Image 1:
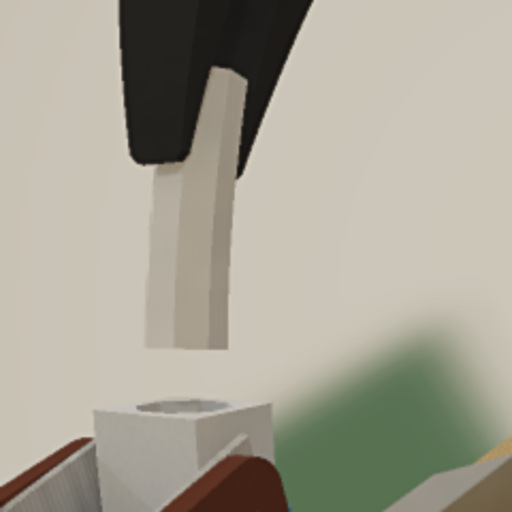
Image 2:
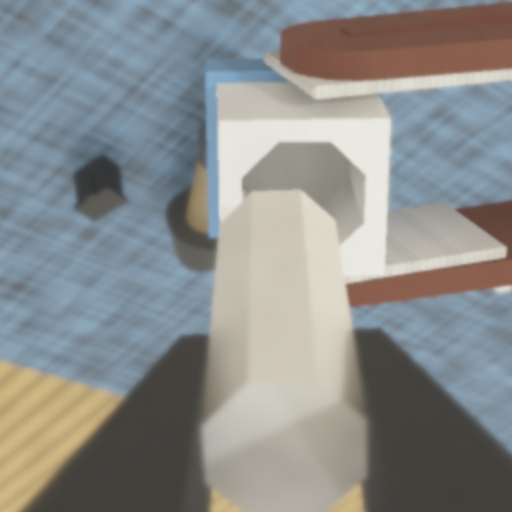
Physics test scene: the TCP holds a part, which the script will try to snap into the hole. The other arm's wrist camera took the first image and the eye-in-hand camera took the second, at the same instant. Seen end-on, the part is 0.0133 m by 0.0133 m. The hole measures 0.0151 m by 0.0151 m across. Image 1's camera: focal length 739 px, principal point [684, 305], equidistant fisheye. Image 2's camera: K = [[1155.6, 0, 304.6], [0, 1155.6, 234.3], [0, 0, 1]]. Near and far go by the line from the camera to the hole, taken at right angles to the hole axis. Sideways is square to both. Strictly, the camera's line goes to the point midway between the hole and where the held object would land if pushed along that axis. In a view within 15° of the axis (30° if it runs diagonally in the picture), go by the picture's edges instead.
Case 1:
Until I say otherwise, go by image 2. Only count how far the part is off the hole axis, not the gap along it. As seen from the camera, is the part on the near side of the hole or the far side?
far
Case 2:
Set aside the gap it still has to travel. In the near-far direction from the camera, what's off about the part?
It's too far from the camera.
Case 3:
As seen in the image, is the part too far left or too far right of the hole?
Too far left
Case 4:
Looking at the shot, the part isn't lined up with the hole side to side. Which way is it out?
Left
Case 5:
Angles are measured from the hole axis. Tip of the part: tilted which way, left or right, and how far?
2° to the right
